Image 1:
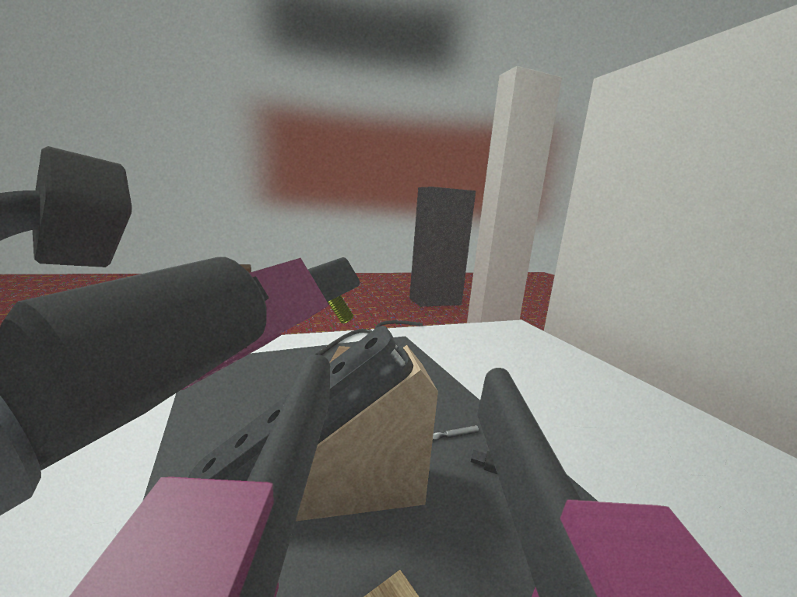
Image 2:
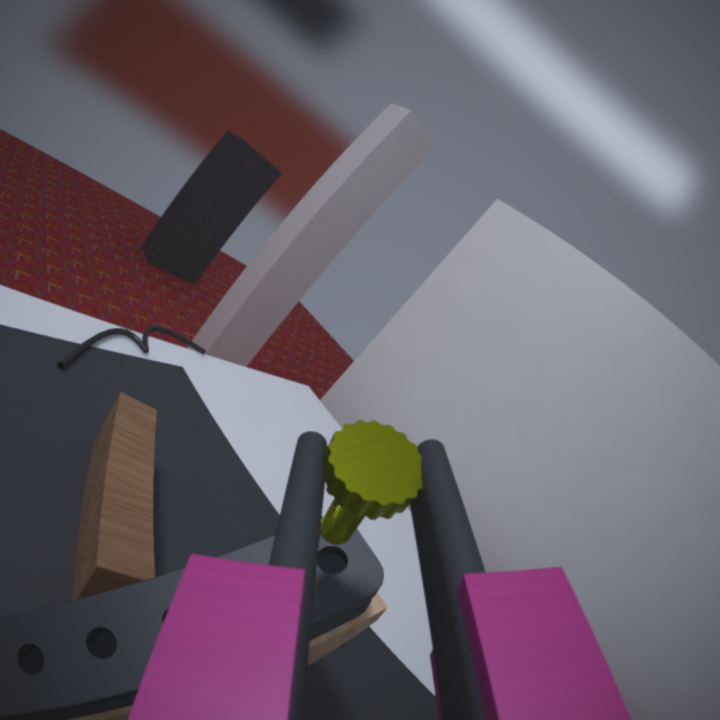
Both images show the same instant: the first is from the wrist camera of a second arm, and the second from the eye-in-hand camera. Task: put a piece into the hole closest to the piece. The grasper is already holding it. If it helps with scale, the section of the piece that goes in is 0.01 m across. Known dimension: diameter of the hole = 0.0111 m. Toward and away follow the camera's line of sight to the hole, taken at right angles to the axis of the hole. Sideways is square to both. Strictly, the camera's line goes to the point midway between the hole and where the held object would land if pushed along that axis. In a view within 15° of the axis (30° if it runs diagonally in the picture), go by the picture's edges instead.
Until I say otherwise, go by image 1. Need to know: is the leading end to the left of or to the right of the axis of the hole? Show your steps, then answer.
Leading end at [347, 319], hole at [371, 343]
Gap along the axis ≈ 24.1 mm
Pushed straight in, it lands at [369, 344]
Its miss has a component of 2.3 px left
Scale that way ≈ 1.46 px/mm
Offset = 2.3 / 1.46 = 1.6 mm
Final answer: left

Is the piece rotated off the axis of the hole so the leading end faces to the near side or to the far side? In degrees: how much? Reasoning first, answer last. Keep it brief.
If it were straight, the piece would be seen about 72° from end-on
It's seen about 66° from end-on
Its back end leans 72 - 66 = 6° to the near side, so its leading end points to the far side
Final answer: 6 deg to the far side

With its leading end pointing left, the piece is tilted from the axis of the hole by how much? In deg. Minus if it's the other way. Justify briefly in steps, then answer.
Leading end at [347, 319]
10 mm back along its center line: [339, 307]
If it were straight, that would be at [338, 308]
The difference has a component of 1.9 px right
At about 1.54 px/mm, that's 1.9 / 1.54 = 1.2 mm
Its back end leans asin(1.2 / 10) = 7° that way, so its leading end points left
Final answer: 7
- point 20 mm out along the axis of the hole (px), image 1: [353, 322]
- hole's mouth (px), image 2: [332, 559]
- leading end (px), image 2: [334, 530]
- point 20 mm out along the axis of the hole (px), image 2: [338, 535]
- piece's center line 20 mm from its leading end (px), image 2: [355, 497]
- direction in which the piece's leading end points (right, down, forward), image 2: [-0.31, 0.74, 0.60]
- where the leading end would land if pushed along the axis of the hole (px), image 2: [327, 561]

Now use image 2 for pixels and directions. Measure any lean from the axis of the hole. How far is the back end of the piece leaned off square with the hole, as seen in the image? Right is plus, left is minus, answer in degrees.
9°

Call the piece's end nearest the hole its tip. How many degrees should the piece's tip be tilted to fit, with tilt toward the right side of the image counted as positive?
9°
